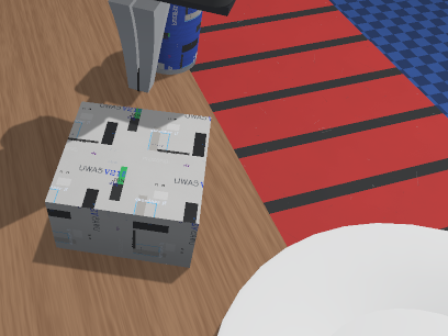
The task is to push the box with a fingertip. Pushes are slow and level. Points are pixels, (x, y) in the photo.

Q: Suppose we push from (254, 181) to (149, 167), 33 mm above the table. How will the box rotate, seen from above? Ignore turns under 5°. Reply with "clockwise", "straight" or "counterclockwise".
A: counterclockwise
